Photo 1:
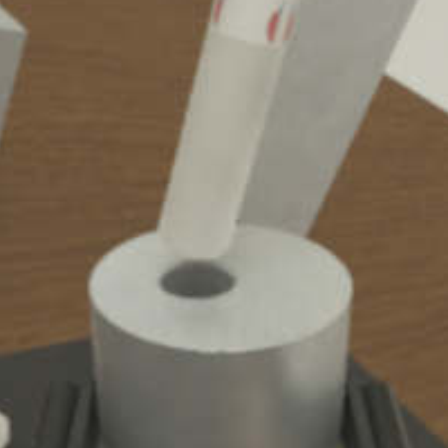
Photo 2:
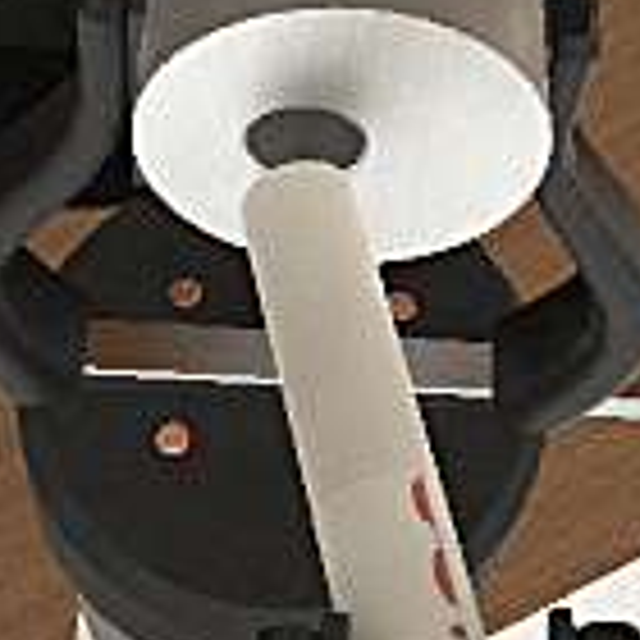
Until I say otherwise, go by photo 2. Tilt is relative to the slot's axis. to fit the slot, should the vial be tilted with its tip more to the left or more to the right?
right
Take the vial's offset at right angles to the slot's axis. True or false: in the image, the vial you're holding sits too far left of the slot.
True
